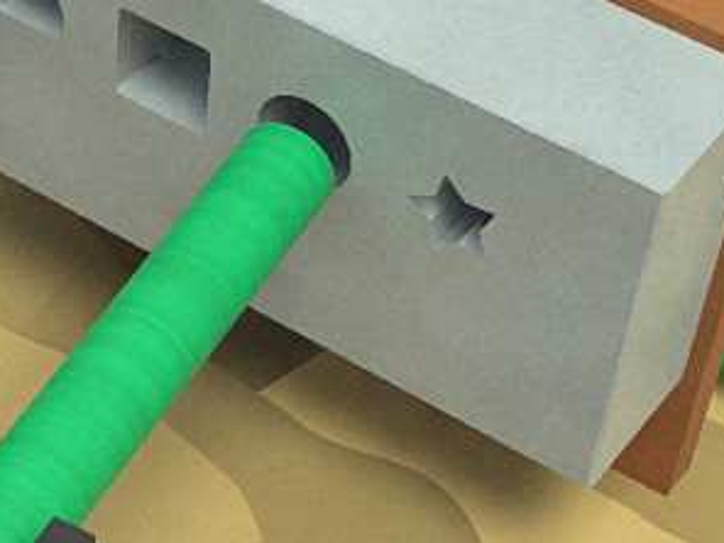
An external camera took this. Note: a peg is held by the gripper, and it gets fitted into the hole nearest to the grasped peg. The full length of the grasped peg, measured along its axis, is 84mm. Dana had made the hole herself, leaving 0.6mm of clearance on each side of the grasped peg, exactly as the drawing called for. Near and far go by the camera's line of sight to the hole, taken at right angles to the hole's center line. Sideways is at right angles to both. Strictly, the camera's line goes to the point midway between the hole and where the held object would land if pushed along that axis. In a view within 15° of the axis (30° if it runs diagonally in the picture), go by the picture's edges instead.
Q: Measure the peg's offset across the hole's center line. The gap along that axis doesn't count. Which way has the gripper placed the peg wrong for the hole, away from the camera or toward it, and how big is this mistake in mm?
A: Away from the camera, 2 mm.

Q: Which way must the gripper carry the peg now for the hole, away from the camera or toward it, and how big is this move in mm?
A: Toward the camera, 2 mm.

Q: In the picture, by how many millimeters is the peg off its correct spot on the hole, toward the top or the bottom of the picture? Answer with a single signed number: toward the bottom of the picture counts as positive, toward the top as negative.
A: +1 mm

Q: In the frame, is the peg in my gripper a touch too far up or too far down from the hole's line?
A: down

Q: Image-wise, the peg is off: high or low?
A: Low

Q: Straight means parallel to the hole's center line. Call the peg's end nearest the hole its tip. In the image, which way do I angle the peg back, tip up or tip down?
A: Tip down

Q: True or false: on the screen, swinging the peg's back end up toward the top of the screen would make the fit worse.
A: False

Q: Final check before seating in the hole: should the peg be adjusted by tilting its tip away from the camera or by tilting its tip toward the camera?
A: It should be adjusted by tilting its tip 3.1° toward the camera.

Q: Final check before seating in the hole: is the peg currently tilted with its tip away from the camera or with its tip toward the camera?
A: It is tilted with its tip 3.1° away from the camera.

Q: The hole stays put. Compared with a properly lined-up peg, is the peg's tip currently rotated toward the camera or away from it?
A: The tip is rotated 3.1° away from the camera.
